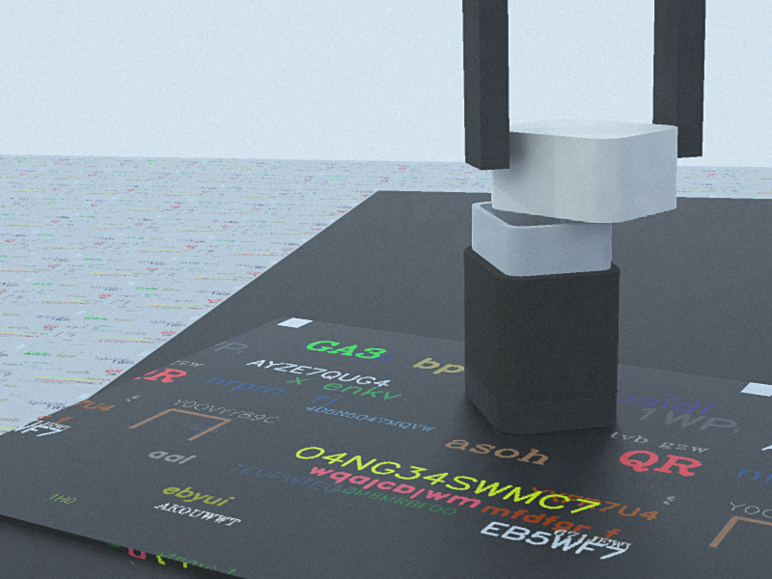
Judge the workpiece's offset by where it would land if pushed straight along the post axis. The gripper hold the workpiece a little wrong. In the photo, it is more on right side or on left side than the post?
Right side

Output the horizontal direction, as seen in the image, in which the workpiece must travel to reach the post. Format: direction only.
left

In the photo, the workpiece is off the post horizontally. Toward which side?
The right side
